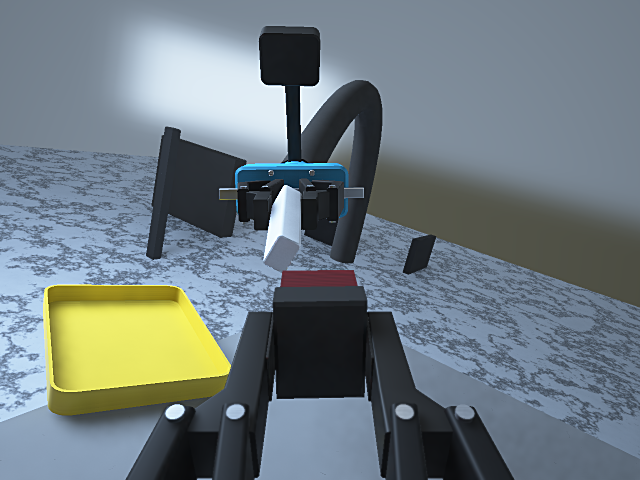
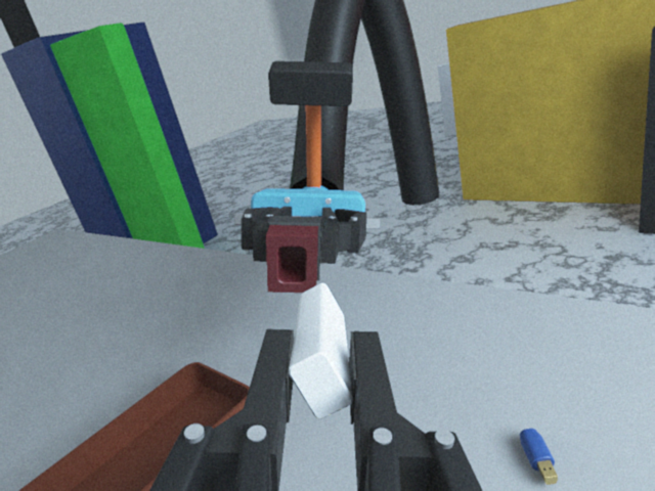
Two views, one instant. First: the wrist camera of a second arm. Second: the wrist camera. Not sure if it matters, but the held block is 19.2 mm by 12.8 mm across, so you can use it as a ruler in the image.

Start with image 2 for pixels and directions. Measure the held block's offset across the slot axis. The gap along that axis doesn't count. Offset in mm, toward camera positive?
5.7 mm

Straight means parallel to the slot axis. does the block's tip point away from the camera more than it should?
yes

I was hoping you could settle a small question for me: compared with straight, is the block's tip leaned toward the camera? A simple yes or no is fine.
No

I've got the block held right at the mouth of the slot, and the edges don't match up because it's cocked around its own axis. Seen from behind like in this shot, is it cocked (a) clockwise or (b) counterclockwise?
b

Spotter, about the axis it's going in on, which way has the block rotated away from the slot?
Counterclockwise

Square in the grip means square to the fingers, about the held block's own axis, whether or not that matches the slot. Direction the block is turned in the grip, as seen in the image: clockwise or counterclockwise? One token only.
counterclockwise

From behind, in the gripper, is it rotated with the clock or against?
against

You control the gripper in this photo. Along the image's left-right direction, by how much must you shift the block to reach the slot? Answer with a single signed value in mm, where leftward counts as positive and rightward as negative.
+16.7 mm

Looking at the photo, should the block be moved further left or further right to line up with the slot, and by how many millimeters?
Further left, 16.7 mm
